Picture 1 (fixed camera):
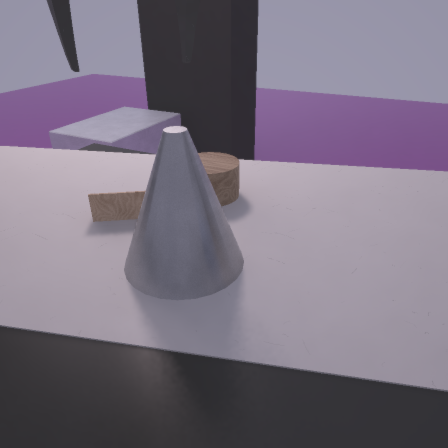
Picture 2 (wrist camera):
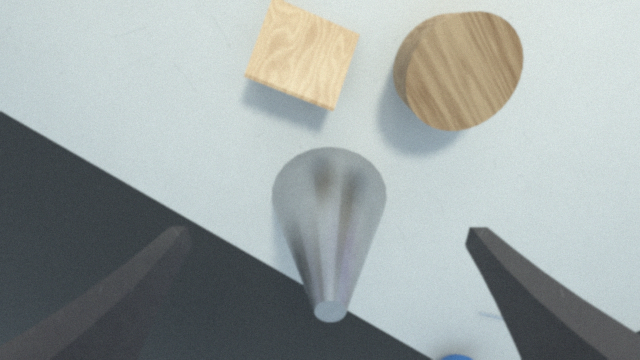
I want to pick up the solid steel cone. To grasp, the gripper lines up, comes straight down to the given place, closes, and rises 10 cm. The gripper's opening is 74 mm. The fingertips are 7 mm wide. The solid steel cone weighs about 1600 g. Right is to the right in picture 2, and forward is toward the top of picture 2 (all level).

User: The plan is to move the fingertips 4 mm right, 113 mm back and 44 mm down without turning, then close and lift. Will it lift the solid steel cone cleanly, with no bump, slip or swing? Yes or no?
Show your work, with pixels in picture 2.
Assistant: Open fingertips: (267, 343) and (396, 344)
Their height above the table: 79 mm
Way in: clear.
Between the pads: nothing. They close 32 mm to the side of it.
Answer: No

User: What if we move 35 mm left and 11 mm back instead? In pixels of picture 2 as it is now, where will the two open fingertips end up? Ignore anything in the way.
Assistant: (76, 262) and (333, 263)
